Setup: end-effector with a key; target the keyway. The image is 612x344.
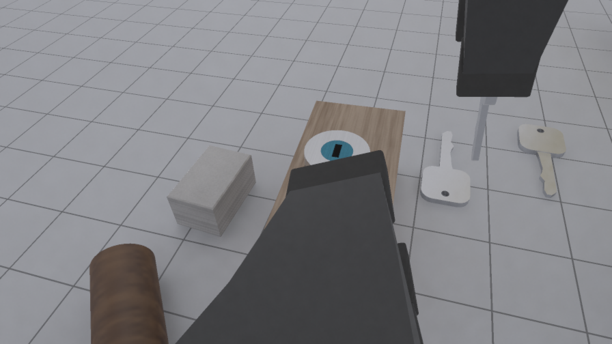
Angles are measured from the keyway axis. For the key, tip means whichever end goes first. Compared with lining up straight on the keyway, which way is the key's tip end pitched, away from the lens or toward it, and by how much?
Away from the lens, 5°

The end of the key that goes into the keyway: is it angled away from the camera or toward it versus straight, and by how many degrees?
Away from the camera, 5°

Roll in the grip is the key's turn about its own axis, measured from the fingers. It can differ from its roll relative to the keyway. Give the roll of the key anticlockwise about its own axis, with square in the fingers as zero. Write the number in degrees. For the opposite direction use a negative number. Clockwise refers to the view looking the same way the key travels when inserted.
0

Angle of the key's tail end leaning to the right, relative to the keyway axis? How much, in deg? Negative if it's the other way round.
-7

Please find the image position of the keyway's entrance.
(337, 150)

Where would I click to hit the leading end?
(474, 158)

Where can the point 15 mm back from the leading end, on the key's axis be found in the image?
(479, 129)

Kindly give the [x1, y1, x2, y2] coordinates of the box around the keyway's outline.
[331, 143, 342, 157]

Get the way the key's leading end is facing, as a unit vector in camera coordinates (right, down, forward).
[0.16, 0.67, 0.72]

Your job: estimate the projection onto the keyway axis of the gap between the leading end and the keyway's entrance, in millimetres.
3.2 mm

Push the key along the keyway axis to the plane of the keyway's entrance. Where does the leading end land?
(472, 164)

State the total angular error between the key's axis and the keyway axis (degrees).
9°
